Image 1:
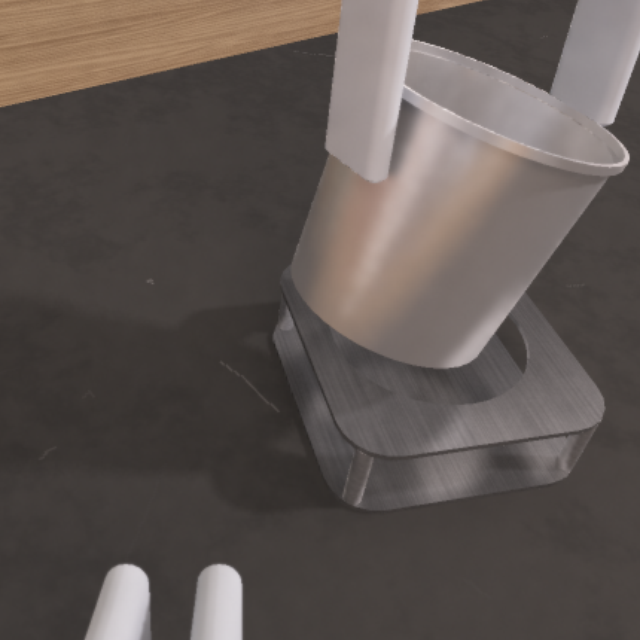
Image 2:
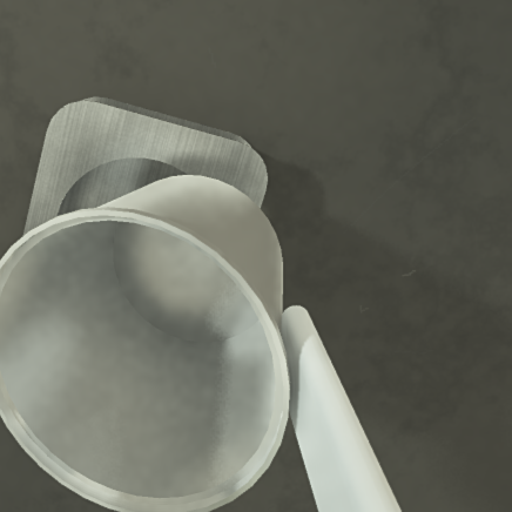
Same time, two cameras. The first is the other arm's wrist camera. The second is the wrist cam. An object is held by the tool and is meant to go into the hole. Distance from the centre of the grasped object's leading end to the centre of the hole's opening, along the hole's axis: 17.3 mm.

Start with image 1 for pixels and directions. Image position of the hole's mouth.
(428, 330)
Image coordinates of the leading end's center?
(387, 299)
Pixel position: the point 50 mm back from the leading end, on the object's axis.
(481, 119)
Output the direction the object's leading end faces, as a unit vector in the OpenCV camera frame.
[-0.32, 0.77, 0.55]
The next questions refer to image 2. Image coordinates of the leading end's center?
(192, 261)
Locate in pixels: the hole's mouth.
(137, 239)
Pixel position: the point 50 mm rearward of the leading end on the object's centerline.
(130, 354)
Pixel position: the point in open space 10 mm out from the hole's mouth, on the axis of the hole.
(134, 251)
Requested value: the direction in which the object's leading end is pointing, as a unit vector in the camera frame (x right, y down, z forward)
[0.27, -0.17, 0.95]
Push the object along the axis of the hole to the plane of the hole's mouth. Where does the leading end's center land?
(191, 241)
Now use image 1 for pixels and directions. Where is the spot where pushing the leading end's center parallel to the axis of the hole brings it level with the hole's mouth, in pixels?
(374, 348)
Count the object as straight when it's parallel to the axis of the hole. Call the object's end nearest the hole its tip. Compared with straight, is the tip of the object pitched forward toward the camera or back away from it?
The tip is pitched forward toward the camera.
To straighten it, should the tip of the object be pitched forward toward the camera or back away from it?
The tip should be pitched back away from the camera.
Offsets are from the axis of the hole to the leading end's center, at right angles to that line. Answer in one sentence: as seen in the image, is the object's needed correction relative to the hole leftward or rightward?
Its needed correction is rightward.
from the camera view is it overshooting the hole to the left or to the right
to the left
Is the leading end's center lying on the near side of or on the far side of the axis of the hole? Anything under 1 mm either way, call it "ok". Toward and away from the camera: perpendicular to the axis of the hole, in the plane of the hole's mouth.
near side
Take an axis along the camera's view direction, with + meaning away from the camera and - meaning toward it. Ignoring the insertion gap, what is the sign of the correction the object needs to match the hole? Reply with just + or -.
+
